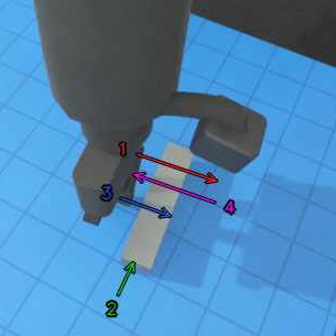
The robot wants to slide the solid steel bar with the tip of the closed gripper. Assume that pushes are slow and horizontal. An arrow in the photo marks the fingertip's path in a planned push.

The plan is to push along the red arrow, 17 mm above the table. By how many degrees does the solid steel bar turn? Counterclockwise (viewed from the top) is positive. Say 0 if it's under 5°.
-47
